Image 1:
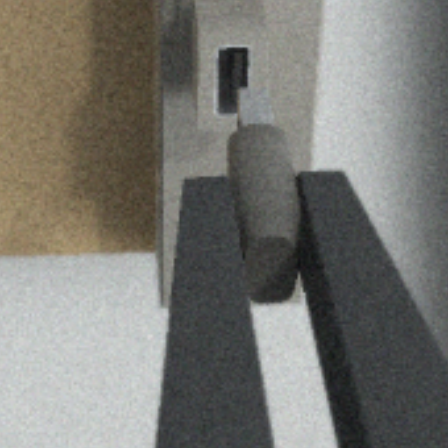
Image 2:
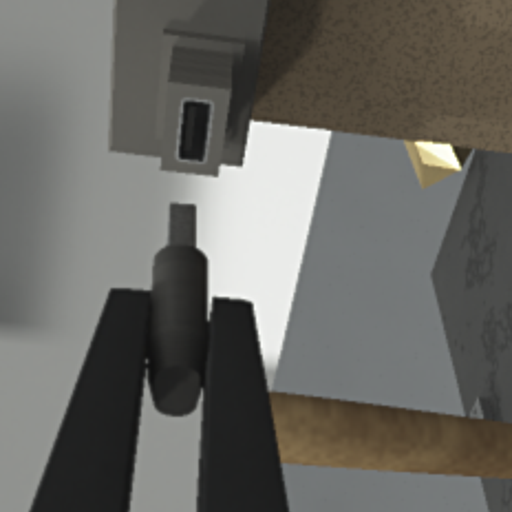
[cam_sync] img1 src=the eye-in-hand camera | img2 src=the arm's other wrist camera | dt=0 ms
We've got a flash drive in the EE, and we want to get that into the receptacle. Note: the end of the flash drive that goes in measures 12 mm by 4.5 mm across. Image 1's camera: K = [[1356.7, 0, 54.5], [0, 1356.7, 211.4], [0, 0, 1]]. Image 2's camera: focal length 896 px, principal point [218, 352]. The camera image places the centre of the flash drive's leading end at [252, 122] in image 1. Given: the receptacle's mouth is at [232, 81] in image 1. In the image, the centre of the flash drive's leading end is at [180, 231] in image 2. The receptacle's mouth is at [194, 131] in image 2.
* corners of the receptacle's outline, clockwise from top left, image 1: [218, 48], [249, 47], [246, 113], [216, 114]
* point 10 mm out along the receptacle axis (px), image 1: [238, 112]
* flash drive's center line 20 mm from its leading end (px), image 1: [261, 199]
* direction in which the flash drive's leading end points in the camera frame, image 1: [0.06, -0.58, 0.82]
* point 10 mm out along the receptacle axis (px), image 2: [191, 163]
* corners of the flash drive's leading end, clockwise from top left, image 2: [169, 201], [196, 203], [191, 258], [165, 256]
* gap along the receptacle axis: 22.0 mm
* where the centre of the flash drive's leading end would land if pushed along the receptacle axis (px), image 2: [187, 156]
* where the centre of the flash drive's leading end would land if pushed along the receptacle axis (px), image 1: [237, 51]
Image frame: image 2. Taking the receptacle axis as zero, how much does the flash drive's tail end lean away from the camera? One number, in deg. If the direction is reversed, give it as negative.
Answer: 0
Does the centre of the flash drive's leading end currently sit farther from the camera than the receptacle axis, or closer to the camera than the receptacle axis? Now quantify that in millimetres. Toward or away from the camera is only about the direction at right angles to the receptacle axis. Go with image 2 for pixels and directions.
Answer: 5.5 mm farther
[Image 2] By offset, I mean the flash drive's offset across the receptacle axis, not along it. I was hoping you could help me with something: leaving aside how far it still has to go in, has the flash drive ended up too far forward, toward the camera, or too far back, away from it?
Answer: back
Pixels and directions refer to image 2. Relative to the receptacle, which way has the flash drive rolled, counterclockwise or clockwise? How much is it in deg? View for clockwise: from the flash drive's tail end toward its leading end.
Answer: 2° counterclockwise
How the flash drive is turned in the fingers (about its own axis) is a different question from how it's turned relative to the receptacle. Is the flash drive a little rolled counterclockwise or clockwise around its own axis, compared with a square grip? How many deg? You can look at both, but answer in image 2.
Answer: 0°
